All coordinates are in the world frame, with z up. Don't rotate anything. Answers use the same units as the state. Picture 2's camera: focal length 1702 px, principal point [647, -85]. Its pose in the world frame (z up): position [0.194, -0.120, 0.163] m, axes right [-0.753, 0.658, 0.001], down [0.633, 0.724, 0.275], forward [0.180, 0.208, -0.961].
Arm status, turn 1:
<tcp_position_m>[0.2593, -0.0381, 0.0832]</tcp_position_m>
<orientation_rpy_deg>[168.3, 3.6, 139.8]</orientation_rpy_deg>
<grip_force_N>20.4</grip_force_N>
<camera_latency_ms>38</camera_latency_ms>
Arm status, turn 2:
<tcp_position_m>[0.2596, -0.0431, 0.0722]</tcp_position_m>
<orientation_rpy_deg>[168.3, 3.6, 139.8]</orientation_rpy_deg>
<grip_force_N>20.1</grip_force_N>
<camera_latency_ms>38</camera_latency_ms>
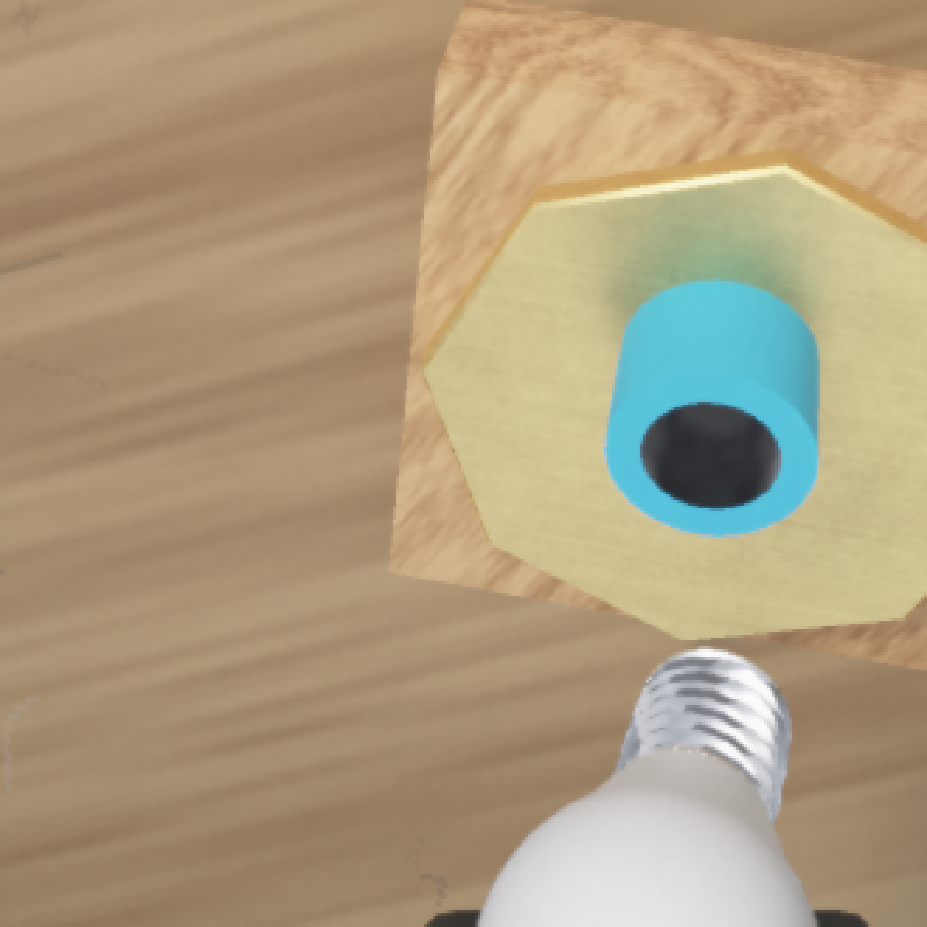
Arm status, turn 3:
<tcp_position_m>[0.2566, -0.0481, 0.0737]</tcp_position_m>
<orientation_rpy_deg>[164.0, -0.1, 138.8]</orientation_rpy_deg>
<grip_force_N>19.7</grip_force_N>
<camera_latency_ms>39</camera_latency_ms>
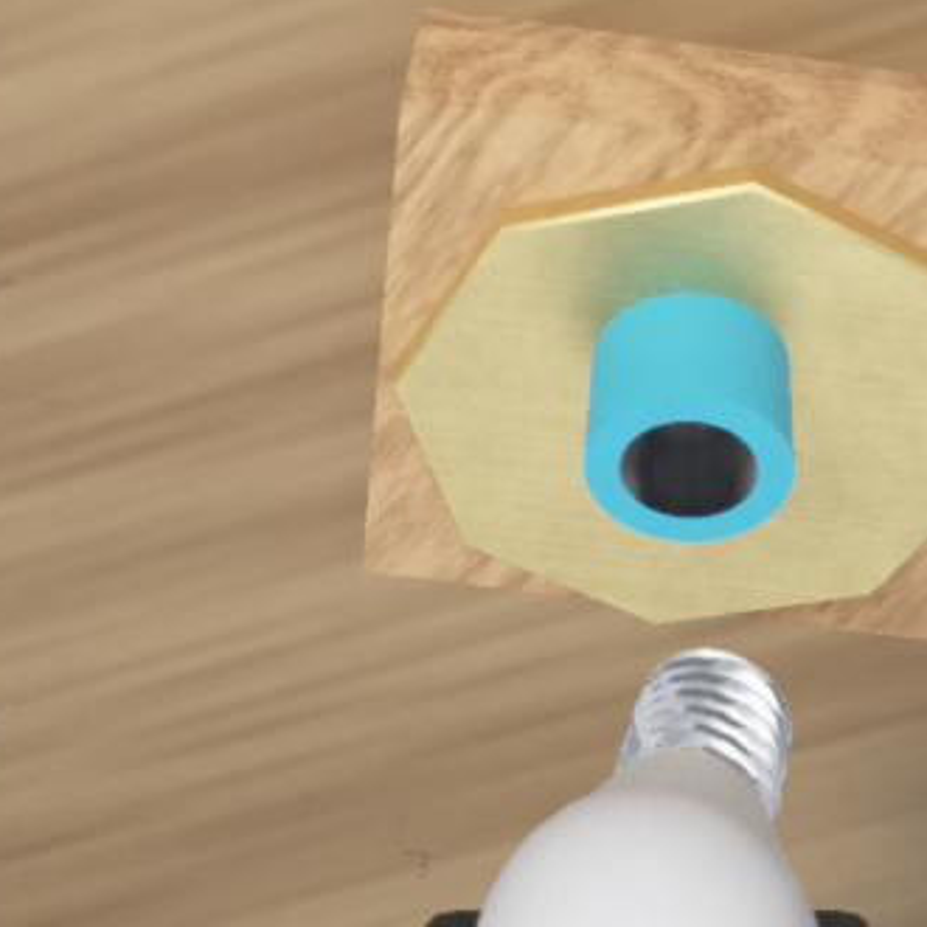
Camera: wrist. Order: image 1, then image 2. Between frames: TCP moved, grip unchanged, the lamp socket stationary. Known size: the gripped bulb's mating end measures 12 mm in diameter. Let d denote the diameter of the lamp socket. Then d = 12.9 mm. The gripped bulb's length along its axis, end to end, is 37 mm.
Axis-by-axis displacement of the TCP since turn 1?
[-0.0027, -0.0100, -0.0095]
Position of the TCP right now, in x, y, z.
[0.2566, -0.0481, 0.0737]
